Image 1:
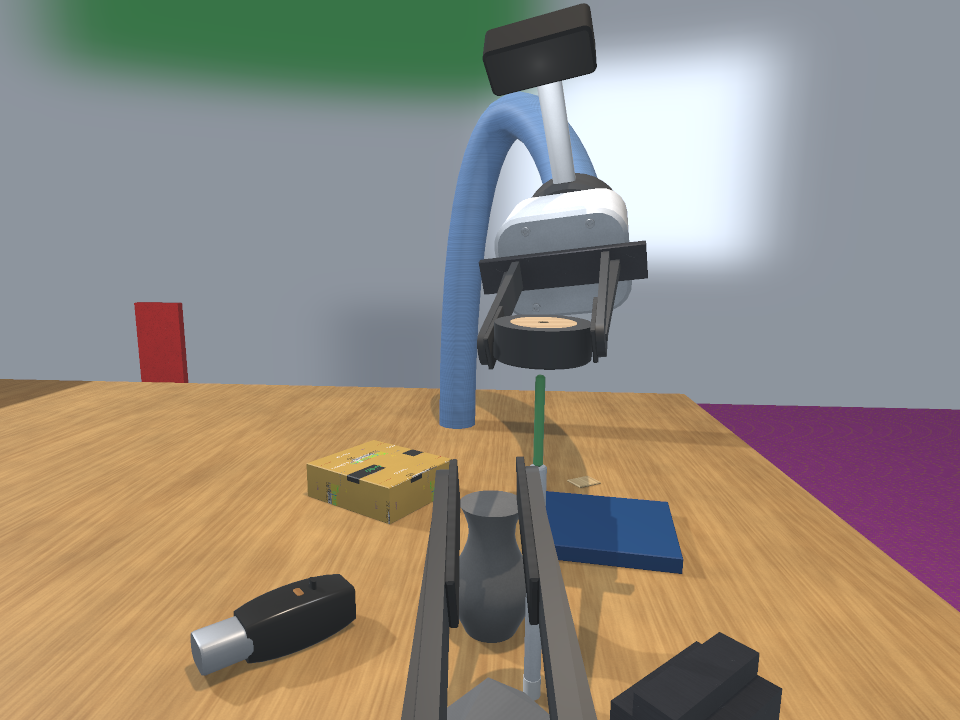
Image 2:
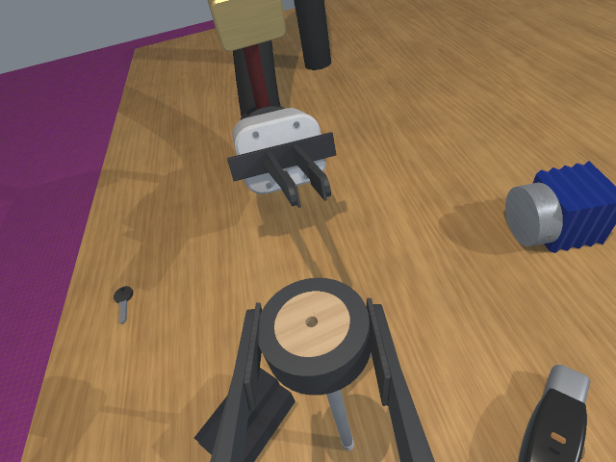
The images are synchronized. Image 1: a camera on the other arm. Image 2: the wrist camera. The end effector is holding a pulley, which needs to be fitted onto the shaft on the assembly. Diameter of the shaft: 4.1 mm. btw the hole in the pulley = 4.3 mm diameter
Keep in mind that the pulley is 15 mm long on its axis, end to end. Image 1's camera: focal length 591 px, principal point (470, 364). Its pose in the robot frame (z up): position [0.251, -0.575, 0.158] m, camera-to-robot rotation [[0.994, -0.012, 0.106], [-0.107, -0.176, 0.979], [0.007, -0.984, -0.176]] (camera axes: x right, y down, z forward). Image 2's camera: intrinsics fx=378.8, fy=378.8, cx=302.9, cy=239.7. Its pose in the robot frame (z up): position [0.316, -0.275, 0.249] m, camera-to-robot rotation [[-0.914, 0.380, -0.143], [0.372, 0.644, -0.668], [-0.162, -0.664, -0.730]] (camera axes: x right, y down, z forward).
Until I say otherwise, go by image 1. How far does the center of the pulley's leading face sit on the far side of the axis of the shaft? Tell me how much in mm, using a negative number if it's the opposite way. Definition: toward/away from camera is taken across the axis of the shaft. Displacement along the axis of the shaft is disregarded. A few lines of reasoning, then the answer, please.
Image 1: bottom at (542, 358), shaft at (540, 375)
Image 2: bottom at (318, 343), shaft at (320, 344)
Let g be the gap along the axis, d the offset away from image 1's camera, and s the offset to the right in image 1
s ≈ 0.4 mm
In image 1 it looks 6.9 mm out along the axis: 0.98 g + 0.19 d = 6.9
In image 2 it looks 0.4 mm out along the axis: 0.46 g - 0.88 d + 0.06 s = 0.4
Solving: g = 6.5 mm, d = 3.0 mm
So: 3.0
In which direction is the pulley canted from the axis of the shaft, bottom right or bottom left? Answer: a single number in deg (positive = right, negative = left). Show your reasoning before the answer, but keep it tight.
Bottom at (542, 358)
10 mm back along its center line: (543, 334)
If it were straight, that would be at (542, 333)
The difference has a component of 0.3 px right
At about 2.5 px/mm, that's 0.3 / 2.5 = 0.1 mm
Its back end leans asin(0.1 / 10) = 1° that way, so its bottom points left
So: -1
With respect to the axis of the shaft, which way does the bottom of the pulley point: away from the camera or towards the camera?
Away
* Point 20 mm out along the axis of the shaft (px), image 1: (541, 325)
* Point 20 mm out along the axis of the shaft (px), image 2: (312, 318)
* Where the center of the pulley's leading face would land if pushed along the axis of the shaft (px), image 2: (320, 351)
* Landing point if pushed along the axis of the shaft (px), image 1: (541, 373)
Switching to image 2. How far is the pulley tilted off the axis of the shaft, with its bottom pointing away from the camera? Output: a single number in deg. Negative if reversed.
-4
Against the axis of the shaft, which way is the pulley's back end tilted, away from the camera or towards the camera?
Away
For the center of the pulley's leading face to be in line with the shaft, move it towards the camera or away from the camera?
Away
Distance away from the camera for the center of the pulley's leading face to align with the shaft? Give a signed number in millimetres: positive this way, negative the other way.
2.9
